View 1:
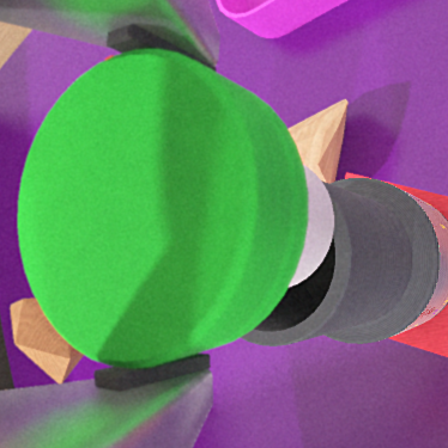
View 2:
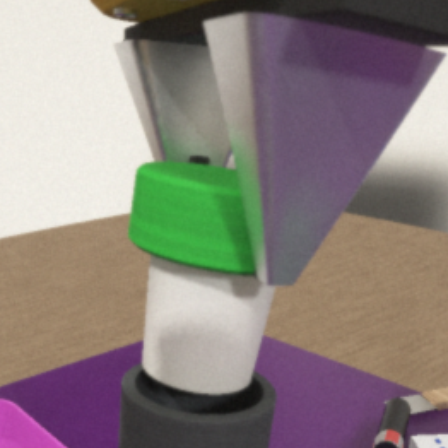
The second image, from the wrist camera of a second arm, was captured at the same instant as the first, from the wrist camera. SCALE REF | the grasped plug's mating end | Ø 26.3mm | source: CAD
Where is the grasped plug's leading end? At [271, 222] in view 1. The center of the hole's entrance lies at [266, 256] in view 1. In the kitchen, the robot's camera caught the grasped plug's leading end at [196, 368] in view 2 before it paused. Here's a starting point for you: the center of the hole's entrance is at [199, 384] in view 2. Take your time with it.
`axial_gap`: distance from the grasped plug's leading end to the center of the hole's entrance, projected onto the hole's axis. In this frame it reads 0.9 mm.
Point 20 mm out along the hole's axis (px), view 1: [200, 254]
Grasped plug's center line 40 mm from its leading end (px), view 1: [122, 206]
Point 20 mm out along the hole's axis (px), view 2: [208, 293]
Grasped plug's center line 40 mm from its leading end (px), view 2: [227, 186]
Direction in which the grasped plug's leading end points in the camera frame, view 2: [-0.14, 0.90, 0.41]
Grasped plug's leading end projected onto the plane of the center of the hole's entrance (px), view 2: [196, 372]
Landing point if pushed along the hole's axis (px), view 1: [273, 223]
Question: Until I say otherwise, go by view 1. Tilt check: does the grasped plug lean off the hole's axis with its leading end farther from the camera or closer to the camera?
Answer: Farther
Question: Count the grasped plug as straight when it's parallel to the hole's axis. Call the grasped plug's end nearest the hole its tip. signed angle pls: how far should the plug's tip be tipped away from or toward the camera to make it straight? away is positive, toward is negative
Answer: -3.6°
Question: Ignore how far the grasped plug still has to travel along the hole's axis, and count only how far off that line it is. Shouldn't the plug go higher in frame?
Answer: No
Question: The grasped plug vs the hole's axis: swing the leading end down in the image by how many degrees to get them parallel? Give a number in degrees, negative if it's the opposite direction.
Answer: 1.2
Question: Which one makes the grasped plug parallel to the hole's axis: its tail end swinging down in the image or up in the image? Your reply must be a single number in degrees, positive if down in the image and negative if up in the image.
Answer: -1.2
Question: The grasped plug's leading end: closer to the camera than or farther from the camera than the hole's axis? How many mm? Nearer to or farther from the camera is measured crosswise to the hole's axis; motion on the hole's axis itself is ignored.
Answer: Closer, 1 mm
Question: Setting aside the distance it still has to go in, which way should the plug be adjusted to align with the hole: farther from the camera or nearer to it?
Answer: Farther
